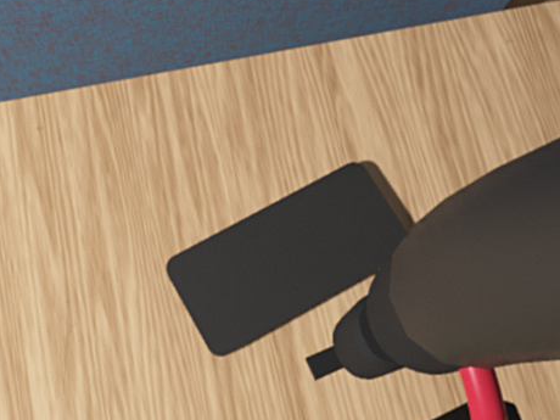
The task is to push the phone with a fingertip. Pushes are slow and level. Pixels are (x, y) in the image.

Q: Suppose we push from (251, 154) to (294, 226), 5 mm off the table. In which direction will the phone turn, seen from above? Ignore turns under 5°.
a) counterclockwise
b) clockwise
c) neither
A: b
